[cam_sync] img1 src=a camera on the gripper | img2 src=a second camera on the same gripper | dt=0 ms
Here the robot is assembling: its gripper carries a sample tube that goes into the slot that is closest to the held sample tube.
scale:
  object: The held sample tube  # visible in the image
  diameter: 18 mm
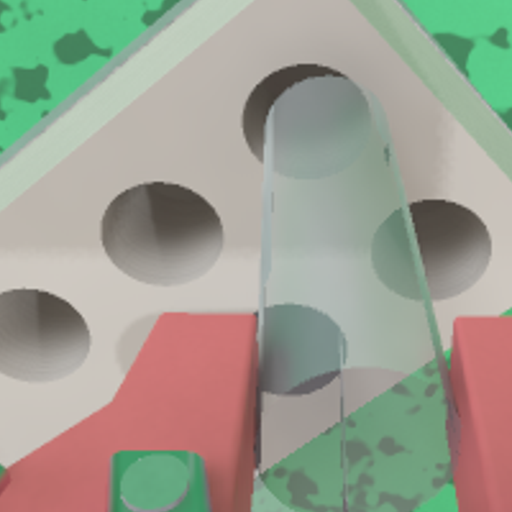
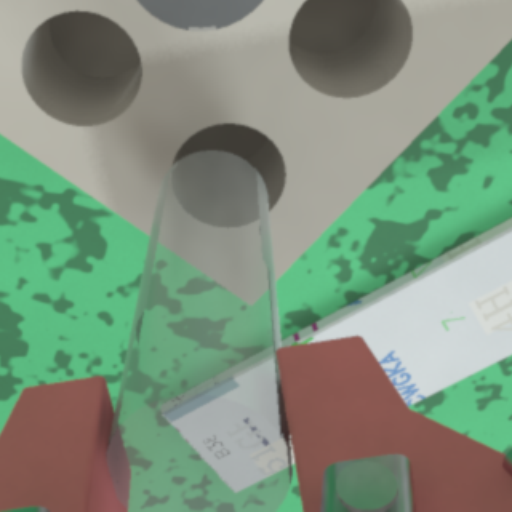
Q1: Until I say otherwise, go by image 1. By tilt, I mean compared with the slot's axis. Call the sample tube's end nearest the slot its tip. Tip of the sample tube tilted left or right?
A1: Left

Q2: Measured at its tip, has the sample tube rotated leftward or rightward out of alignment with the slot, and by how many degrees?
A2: Leftward, 2°

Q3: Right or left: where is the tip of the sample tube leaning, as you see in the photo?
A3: left

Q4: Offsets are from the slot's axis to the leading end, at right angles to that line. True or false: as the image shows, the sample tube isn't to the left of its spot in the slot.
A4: True

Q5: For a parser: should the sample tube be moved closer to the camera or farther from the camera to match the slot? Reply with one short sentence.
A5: It should be moved farther from the camera.
